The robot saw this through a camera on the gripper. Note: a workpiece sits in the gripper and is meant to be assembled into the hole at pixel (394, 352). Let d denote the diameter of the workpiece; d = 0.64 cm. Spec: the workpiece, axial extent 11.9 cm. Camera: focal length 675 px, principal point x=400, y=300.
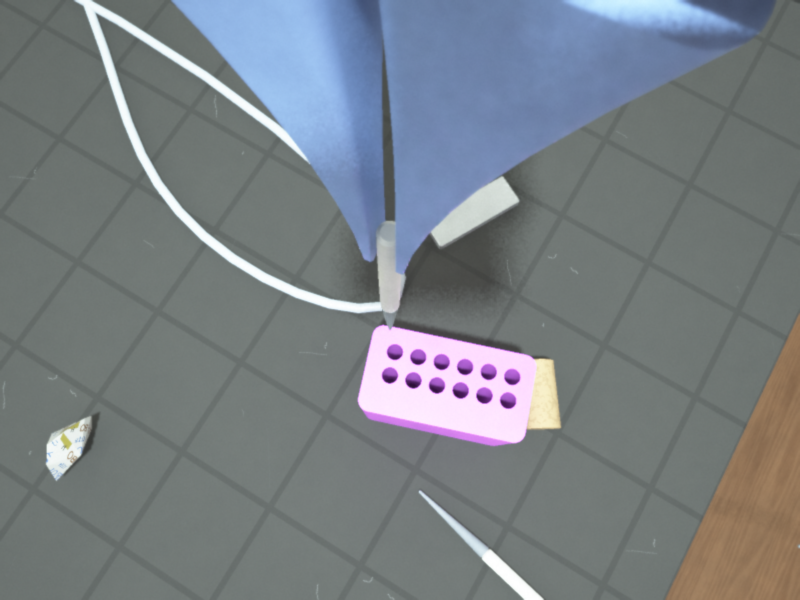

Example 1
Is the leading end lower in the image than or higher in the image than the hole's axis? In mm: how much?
higher, 3.5 mm
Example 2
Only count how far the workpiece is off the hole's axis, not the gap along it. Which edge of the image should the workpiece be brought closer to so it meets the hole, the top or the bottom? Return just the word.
bottom
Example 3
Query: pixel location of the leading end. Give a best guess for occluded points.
x=390, y=328
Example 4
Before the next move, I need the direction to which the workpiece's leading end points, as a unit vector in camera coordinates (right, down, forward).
[-0.01, 0.23, 0.97]
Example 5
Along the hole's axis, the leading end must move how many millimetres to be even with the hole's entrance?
Can't tell exactly when looking along the axis: about 33 to 65 mm. A look from the side would settle it.
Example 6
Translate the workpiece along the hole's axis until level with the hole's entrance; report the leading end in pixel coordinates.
x=390, y=344
